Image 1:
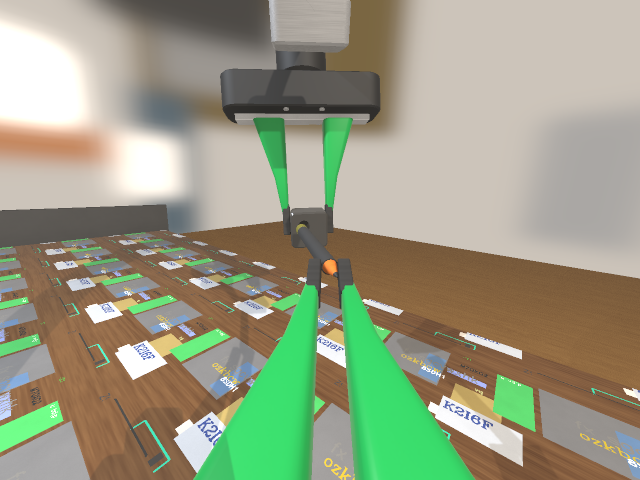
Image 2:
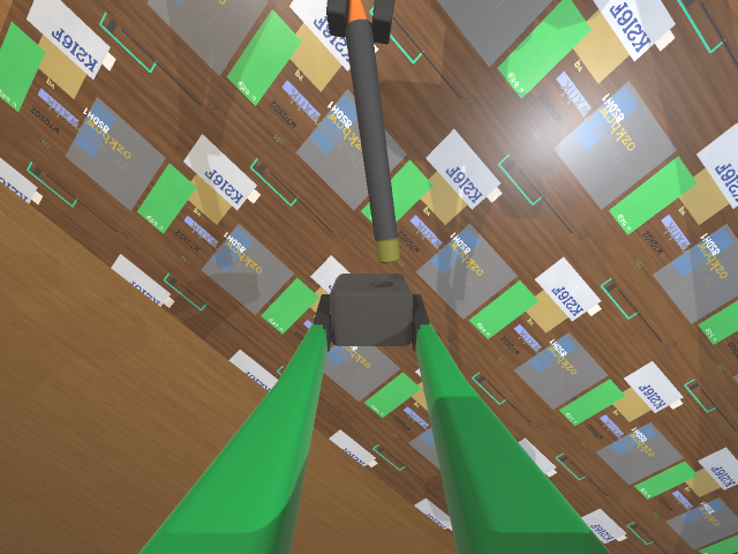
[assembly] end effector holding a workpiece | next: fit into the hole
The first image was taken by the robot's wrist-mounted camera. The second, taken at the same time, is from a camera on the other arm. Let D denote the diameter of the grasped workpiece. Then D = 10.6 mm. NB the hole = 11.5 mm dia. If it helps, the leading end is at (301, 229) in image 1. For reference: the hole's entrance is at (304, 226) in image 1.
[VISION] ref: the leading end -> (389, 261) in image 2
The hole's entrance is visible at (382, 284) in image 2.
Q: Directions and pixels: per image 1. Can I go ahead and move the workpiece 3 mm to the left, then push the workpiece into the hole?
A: No. That move goes the wrong way. Tilt the workpiece's rear end 8 degrees to the left, pivoting on its leading end. Shift the workpiece 3 mm to the right. Then slide it straight in.
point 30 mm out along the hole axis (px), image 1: (305, 234)
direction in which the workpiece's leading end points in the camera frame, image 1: [-0.26, -0.28, 0.92]
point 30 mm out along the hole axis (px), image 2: (382, 219)
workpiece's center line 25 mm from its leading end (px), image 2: (382, 206)
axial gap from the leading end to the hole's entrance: 11 mm
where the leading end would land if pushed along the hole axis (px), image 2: (388, 284)
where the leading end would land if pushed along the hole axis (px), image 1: (300, 226)

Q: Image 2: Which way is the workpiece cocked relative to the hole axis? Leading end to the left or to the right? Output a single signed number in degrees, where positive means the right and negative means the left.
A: 8

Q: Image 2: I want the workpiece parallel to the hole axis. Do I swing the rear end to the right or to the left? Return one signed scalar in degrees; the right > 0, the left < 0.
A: 8
